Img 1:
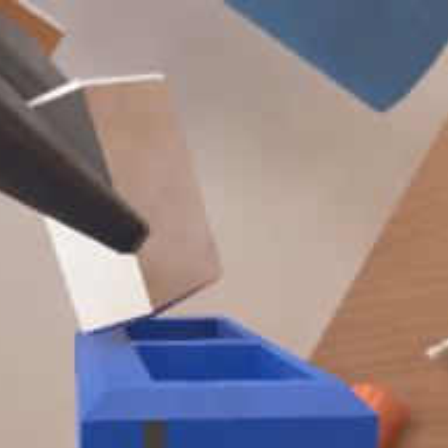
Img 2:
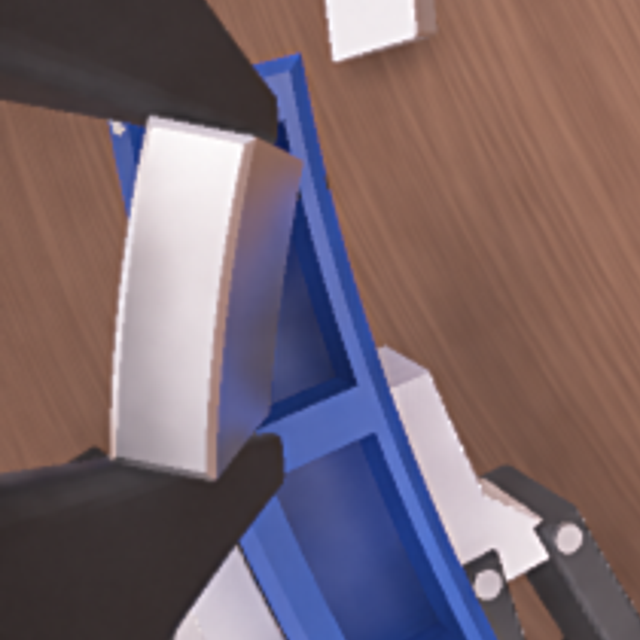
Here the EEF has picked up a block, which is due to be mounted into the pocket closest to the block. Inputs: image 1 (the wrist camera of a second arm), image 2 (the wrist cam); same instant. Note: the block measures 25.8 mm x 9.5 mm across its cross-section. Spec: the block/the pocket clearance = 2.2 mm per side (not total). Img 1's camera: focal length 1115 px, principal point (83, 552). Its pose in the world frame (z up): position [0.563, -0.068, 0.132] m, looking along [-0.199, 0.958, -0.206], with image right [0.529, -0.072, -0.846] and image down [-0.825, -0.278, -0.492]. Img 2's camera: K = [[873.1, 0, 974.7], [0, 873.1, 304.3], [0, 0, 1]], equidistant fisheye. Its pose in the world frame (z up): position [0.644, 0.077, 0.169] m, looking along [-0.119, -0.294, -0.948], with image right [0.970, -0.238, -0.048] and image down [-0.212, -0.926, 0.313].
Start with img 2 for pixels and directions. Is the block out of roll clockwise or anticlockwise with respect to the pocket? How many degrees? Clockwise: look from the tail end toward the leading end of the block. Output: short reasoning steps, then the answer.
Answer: Across its leading end, its midline runs from (230, 397) to (263, 160)
Matched to the pocket, that would run from (279, 392) to (213, 164)
So it's rolled about 27° clockwise
So: 27° clockwise
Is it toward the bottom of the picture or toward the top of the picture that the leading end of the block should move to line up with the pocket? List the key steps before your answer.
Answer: Leading end at (242, 279), pocket at (260, 274)
Gap along the axis ≈ 2.9 mm
Pushed straight in, it lands at (241, 280)
Its miss has a component of 7.1 px toward the bottom of the picture
Scale that way ≈ 9.61 px/mm
Offset = 7.1 / 9.61 = 0.7 mm
So: Up
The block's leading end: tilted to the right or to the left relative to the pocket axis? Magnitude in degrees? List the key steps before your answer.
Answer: Leading end at (242, 279)
20 mm back along its center line: (194, 294)
If it were straight, that would be at (258, 271)
The difference has a component of 63.2 px to the left
At about 10.97 px/mm, that's 63.2 / 10.97 = 5.8 mm
Its tail end leans asin(5.8 / 20) = 17° that way, so its leading end points to the right
So: 17° right
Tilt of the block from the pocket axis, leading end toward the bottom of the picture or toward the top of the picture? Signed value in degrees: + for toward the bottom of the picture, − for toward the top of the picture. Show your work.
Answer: Leading end at (242, 279)
20 mm back along its center line: (194, 294)
If it were straight, that would be at (258, 271)
The difference has a component of 23.8 px toward the bottom of the picture
At about 12.45 px/mm, that's 23.8 / 12.45 = 1.9 mm
Its tail end leans asin(1.9 / 20) = 5° that way, so its leading end points toward the top of the picture
So: -5
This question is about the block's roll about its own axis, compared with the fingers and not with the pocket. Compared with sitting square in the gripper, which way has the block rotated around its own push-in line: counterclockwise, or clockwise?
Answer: It has rotated clockwise, by 11 degrees.
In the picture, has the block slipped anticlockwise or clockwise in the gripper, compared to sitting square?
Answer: clockwise
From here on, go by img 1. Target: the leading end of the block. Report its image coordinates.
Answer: (159, 306)
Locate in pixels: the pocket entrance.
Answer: (178, 328)
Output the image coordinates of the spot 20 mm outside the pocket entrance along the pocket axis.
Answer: (179, 164)
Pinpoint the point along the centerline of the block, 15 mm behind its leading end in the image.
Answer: (123, 189)
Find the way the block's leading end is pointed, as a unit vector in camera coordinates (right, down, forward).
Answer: [0.32, 0.91, 0.26]
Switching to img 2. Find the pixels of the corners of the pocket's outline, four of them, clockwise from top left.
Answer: (169, 154), (284, 119), (358, 385), (250, 432)
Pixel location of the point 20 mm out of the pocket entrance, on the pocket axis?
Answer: (280, 265)
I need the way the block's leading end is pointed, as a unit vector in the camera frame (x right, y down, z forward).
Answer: [-0.57, -0.09, 0.81]
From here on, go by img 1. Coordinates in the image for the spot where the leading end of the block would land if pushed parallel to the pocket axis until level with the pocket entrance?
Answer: (159, 329)
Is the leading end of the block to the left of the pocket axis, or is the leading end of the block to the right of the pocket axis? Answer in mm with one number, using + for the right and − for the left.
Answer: -2.4
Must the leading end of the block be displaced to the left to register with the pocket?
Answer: No
